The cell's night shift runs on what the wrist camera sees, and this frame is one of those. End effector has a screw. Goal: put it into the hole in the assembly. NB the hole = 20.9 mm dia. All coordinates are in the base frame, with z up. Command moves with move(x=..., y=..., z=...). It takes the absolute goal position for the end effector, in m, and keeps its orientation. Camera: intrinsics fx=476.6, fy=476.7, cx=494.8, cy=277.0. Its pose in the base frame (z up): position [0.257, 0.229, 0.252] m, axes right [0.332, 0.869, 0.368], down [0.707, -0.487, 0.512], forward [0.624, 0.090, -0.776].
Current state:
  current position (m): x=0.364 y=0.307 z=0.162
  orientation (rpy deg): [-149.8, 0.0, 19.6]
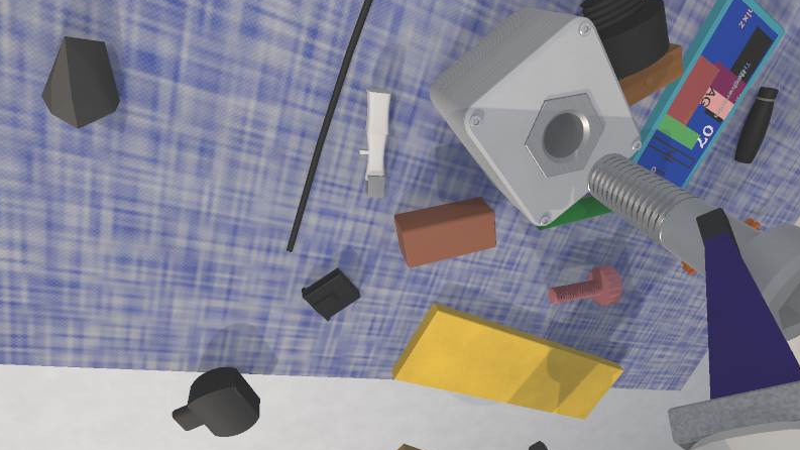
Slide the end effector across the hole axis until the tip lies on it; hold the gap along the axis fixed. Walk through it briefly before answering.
Now at x=0.364 y=0.307 z=0.162
Move by x=-0.005 y=0.002 z=0.000
x: 0.364 - 0.005 = 0.359
y: 0.307 + 0.002 = 0.309
z: 0.162 + 0.000 = 0.162
So: move(x=0.359, y=0.309, z=0.162)
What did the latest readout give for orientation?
[-149.8, 0.0, 19.6]
